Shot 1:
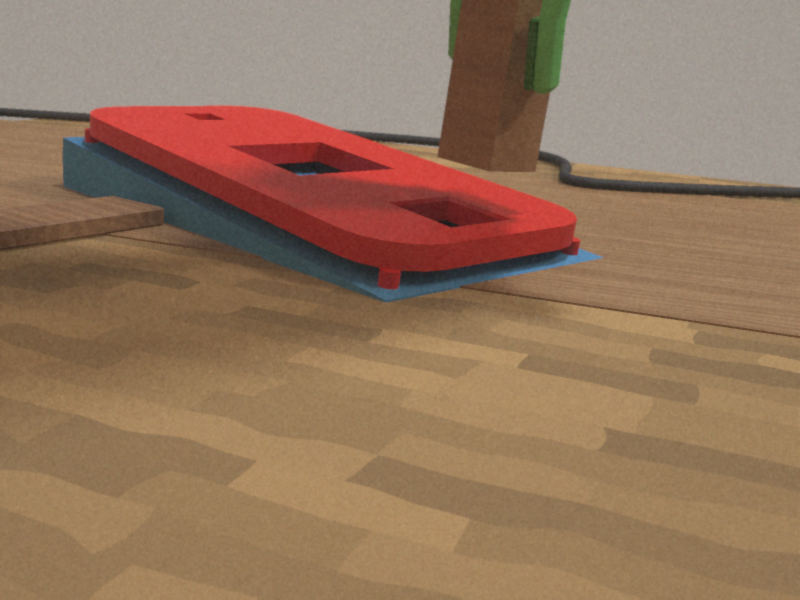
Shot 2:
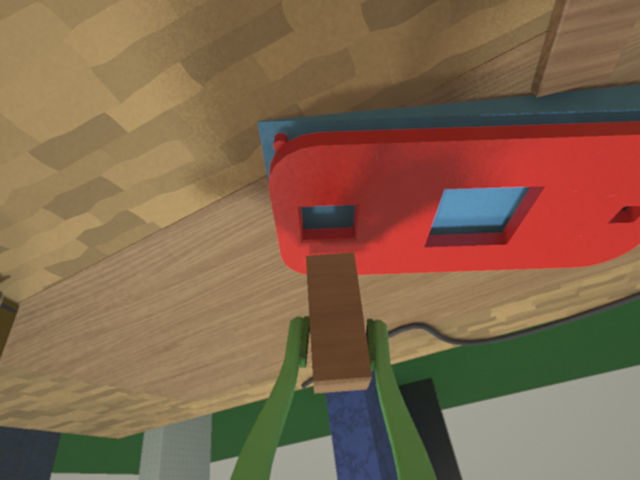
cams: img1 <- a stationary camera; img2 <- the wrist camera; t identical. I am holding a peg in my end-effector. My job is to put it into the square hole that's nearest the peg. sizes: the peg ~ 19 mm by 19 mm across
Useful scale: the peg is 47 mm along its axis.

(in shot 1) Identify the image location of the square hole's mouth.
x=450, y=210
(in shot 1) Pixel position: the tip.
x=486, y=164
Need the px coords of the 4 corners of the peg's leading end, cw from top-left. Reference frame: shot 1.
x=437, y=157, x=483, y=158, x=535, y=171, x=489, y=171
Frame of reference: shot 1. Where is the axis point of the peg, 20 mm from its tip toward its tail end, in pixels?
x=499, y=90
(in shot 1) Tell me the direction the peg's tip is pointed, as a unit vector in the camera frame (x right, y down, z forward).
[-0.15, 0.95, 0.26]
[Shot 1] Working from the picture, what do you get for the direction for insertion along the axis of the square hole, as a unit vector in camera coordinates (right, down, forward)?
[-0.13, 0.93, 0.33]
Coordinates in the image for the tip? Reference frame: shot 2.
x=329, y=265
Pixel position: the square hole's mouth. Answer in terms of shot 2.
x=328, y=225
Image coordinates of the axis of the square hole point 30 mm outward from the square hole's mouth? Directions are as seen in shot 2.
x=332, y=291
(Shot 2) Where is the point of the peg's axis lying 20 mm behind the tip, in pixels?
x=334, y=311
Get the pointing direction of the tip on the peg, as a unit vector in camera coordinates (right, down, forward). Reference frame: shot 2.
[-0.07, -0.84, 0.54]
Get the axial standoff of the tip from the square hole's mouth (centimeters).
1.21
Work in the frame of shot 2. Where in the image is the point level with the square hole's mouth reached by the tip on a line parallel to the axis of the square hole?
x=328, y=241
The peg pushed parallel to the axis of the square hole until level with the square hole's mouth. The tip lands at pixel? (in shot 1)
x=479, y=207
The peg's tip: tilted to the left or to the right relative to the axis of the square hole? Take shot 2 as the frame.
Left
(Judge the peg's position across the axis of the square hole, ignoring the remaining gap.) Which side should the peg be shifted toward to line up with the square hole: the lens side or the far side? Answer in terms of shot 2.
the lens side
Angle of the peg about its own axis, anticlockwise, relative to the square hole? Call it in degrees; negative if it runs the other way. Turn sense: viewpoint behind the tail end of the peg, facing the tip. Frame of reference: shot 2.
0
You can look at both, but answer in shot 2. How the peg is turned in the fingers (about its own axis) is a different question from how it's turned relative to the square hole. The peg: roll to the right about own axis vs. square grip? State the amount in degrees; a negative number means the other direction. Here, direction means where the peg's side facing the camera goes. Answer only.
1
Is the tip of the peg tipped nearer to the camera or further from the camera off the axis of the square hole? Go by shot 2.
Nearer
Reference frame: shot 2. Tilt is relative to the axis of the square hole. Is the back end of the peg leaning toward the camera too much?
No
